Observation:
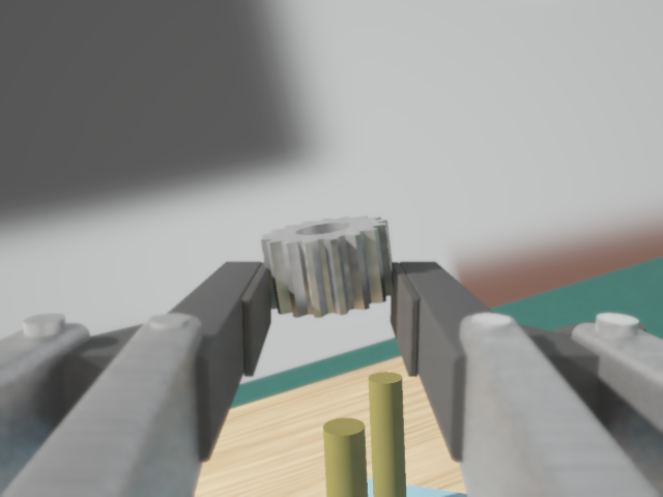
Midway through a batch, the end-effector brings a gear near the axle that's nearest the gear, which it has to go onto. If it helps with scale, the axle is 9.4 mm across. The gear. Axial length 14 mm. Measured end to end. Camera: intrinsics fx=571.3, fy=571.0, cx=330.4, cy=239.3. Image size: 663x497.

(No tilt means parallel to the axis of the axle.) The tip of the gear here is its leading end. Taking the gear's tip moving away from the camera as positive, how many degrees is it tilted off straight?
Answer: 5.2°
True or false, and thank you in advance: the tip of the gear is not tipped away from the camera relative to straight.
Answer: False
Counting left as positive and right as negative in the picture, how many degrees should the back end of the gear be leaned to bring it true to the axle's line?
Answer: -4.8°
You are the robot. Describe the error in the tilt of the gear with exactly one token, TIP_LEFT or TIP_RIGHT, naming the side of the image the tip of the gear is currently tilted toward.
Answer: TIP_RIGHT
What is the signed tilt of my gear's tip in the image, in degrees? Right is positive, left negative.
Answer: 4.8°
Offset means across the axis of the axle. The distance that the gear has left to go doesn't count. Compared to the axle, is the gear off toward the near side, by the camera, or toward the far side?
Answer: Toward the near side, 6 mm.
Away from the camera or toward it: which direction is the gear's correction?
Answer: Away from the camera.
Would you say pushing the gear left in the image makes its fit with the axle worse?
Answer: Yes
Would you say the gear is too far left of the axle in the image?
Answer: Yes
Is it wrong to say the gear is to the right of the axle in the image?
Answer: Yes
